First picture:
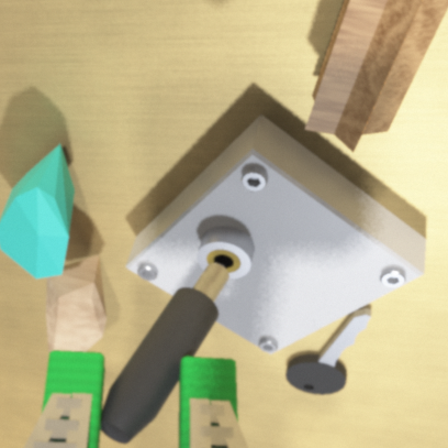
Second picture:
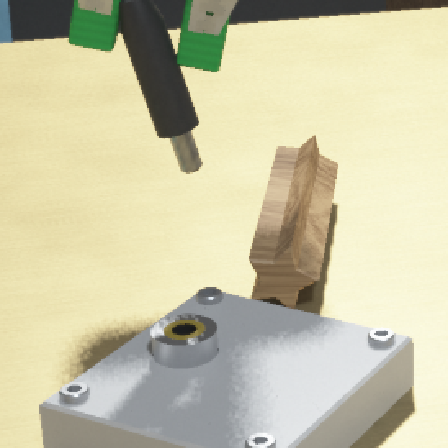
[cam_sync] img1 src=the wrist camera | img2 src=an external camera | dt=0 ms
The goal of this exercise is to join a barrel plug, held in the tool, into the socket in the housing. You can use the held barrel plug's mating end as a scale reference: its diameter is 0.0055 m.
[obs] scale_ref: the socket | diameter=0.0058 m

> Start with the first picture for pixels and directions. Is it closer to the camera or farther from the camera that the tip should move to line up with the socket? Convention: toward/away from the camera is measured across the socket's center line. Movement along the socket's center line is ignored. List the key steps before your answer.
The first picture: tip at (219, 270), socket at (223, 261)
The second picture: tip at (192, 170), socket at (184, 329)
Let g be the gap along the axis, d the offset away from the first picture's camera, and s the offset to the right in the first picture
s ≈ -0.4 mm
In the first picture it looks 2.0 mm out along the axis: 0.77 g + 0.64 d = 2.0
In the second picture it looks 37.7 mm out along the axis: 0.89 g - 0.46 d - 0.08 s = 37.7
Solving: g = 27.1 mm, d = -29.5 mm
Answer: Farther
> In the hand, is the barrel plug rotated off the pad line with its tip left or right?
Right
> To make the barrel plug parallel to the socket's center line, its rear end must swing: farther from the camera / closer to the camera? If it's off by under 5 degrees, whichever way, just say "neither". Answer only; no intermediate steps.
neither
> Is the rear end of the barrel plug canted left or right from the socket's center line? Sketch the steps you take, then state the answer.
Tip at (219, 270)
30 mm back along its center line: (151, 373)
If it were straight, that would be at (188, 388)
The difference has a component of 39.4 px left
At about 5.16 px/mm, that's 39.4 / 5.16 = 7.6 mm
Its rear end leans asin(7.6 / 30) = 15° that way, so its tip points right
Answer: Left
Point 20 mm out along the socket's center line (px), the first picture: (208, 319)
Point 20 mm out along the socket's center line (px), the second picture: (178, 250)
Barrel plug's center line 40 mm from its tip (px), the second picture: (138, 15)
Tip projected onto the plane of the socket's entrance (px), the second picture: (199, 272)
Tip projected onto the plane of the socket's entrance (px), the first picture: (242, 182)
